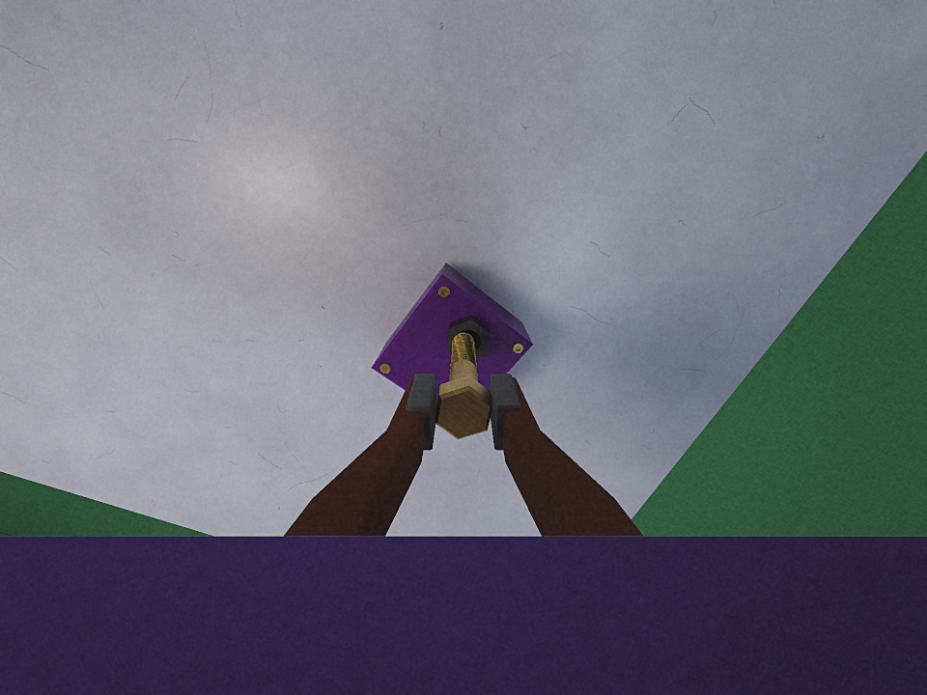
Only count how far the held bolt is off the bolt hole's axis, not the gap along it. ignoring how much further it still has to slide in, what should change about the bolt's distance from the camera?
make it farther
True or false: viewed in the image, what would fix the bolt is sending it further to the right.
True
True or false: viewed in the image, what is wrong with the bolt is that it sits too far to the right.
False
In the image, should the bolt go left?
No
